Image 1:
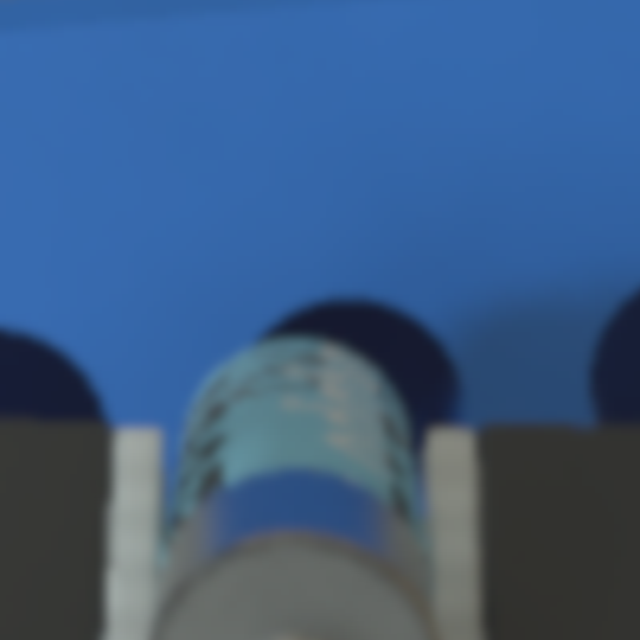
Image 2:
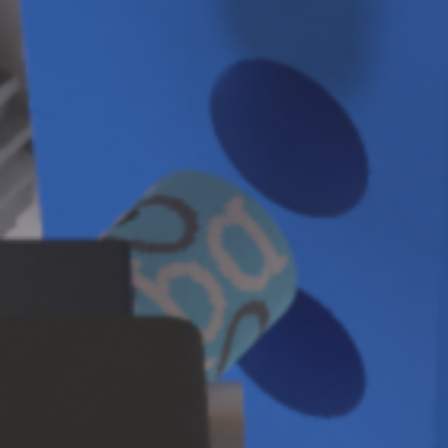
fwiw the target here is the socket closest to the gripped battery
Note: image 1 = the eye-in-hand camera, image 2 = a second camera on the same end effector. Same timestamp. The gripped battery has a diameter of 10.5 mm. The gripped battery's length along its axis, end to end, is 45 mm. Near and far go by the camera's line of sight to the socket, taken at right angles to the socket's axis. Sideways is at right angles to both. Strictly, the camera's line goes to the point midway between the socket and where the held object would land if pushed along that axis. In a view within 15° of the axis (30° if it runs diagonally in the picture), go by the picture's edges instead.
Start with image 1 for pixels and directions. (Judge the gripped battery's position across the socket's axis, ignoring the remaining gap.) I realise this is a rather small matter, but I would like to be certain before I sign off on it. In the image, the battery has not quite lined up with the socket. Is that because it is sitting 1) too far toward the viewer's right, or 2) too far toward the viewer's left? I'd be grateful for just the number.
2

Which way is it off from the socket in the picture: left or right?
Left
